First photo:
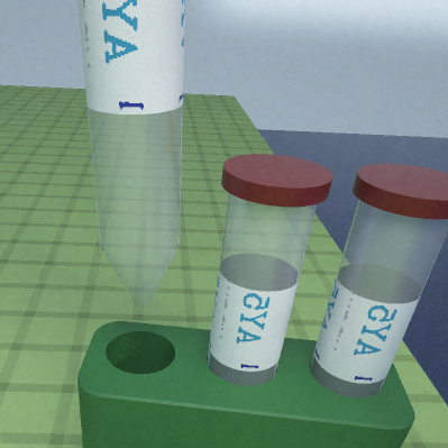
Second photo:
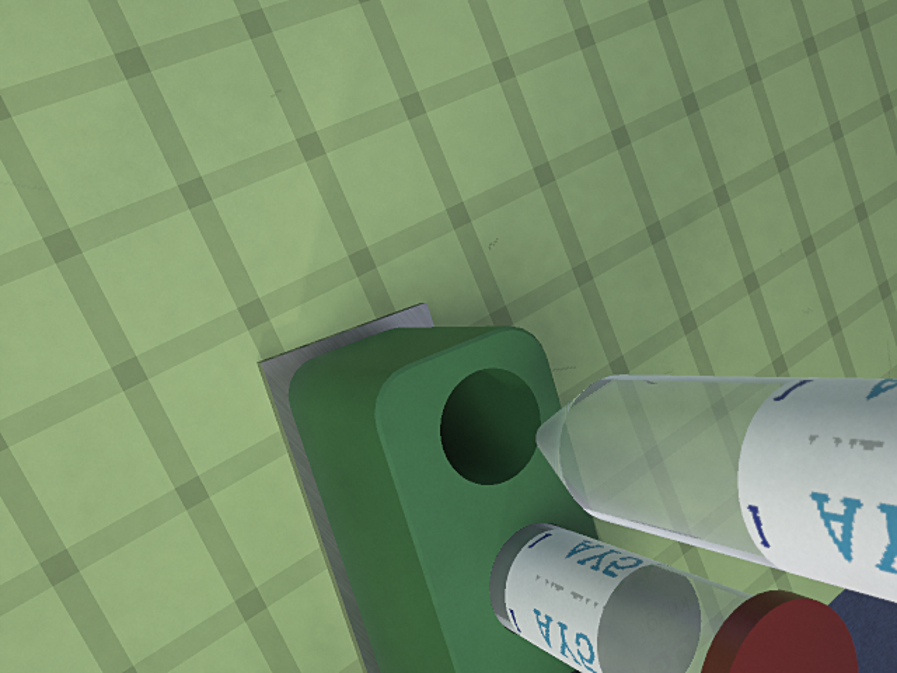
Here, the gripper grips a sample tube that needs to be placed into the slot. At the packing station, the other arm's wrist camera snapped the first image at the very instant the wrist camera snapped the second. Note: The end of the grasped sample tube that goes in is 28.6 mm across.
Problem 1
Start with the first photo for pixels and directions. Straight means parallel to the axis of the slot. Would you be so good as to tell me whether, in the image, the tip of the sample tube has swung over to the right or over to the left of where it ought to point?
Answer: It has swung 3° over to the right.
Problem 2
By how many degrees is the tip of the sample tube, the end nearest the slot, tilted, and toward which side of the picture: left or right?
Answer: 3° to the right
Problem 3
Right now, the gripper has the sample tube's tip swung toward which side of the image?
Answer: Right
